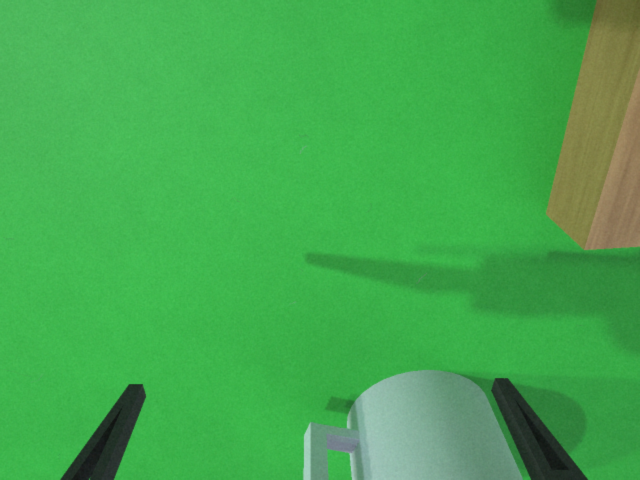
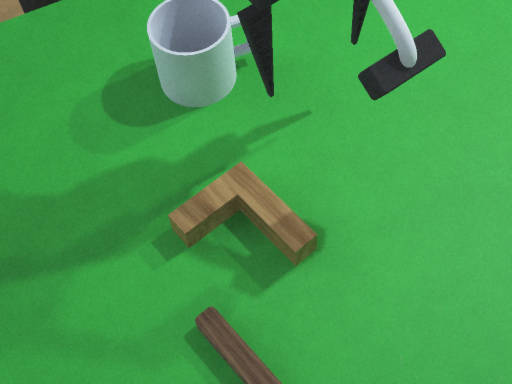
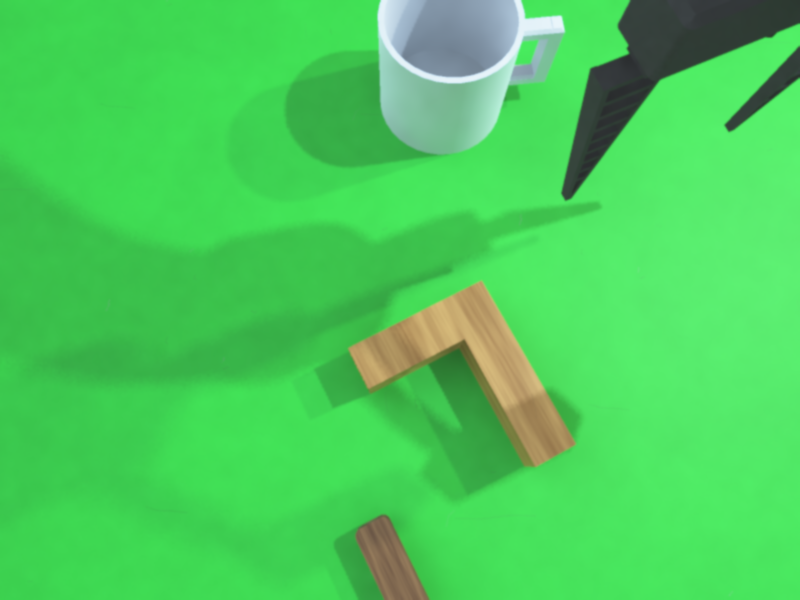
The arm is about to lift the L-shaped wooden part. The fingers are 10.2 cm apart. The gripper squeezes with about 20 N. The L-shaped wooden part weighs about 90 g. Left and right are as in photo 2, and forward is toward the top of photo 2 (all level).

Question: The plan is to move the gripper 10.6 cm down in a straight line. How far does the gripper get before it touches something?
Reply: About 8.4 cm
